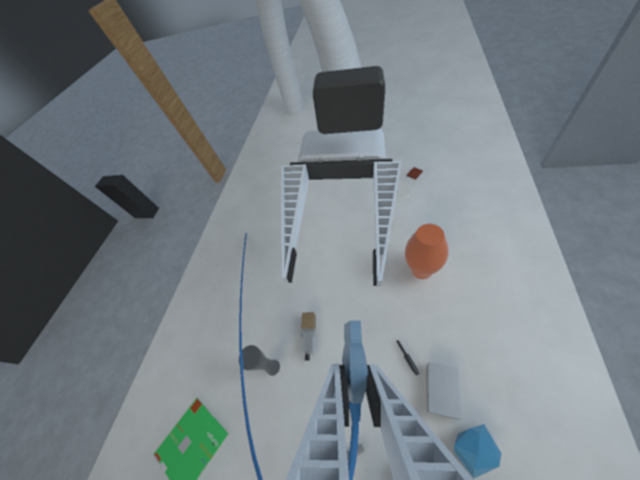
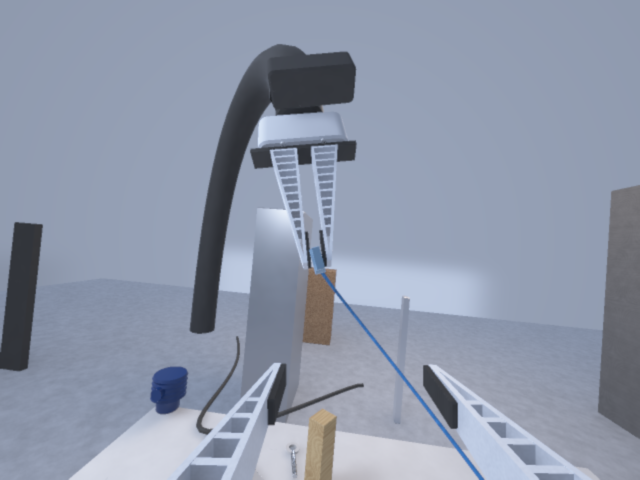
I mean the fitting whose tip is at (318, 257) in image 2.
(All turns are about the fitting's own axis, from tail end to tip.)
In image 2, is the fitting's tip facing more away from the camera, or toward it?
toward
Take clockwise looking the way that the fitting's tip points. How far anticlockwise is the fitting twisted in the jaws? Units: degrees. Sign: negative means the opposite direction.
-8.6
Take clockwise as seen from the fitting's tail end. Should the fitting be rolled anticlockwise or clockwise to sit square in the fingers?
anticlockwise
